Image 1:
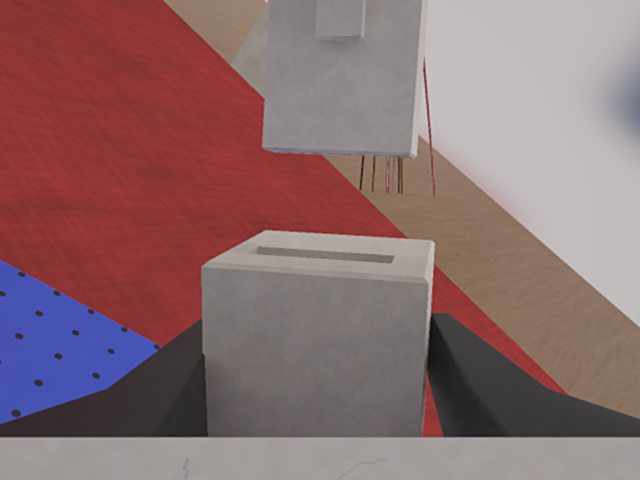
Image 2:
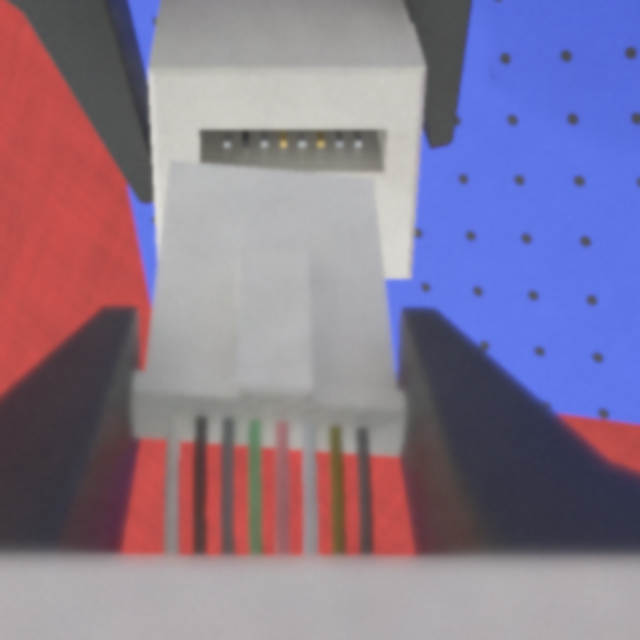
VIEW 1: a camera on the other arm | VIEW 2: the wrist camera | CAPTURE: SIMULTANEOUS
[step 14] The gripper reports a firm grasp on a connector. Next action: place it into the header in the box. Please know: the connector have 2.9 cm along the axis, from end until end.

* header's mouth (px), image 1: (321,254)
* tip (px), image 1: (338,153)
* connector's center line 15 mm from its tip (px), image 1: (346,32)
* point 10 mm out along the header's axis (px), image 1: (323,181)
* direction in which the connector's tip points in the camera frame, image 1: [-0.06, 1.00, 0.07]
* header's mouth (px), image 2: (293,151)
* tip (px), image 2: (269,186)
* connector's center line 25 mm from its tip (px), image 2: (268,381)
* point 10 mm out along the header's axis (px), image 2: (296,199)
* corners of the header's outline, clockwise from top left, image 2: (199,129), (387,128), (385,172), (200,173)
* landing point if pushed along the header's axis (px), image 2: (268,119)
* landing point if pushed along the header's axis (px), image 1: (335,261)

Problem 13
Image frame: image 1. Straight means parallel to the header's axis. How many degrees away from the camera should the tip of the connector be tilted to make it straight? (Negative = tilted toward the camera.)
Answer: 6.8°

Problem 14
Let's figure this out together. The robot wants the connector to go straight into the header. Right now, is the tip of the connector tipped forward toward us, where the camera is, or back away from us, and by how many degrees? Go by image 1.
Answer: Forward toward us, 6.8 degrees.

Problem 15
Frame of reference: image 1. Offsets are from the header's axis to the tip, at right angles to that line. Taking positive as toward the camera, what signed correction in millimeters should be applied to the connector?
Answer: -4 mm

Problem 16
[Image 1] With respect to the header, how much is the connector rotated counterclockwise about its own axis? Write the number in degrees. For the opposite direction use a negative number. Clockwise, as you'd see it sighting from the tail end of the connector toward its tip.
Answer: -5.8

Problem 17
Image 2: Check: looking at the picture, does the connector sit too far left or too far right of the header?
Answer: Too far left

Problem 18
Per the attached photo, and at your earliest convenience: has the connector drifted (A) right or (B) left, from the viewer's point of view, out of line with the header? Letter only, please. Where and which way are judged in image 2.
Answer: B
